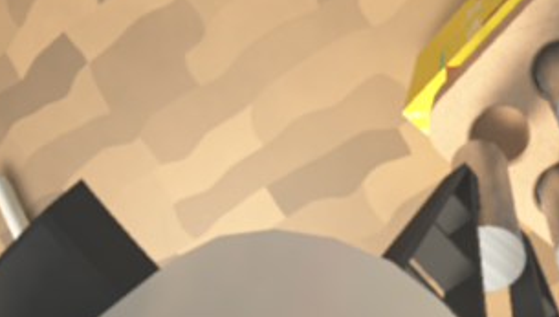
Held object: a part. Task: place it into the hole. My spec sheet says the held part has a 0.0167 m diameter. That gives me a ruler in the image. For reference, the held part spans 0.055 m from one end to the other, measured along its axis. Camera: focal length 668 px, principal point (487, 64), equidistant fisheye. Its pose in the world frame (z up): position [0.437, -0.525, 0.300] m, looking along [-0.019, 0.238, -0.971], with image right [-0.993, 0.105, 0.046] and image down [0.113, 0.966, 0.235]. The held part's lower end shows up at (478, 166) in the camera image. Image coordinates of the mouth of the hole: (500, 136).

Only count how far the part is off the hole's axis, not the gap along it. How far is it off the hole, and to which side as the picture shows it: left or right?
8 mm to the left
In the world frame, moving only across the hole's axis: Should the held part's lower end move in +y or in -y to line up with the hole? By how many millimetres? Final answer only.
-y, 5 mm
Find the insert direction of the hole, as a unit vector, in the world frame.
[0.00, 0.00, -1.00]
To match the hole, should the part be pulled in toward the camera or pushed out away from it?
Pulled in
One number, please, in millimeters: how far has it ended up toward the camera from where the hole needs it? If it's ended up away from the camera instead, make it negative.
-4 mm
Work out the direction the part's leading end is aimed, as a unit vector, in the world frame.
[0.00, 0.00, -1.00]
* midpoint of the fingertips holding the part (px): (488, 208)
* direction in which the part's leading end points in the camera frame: [-0.05, -0.23, 0.97]
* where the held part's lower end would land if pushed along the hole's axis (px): (477, 153)
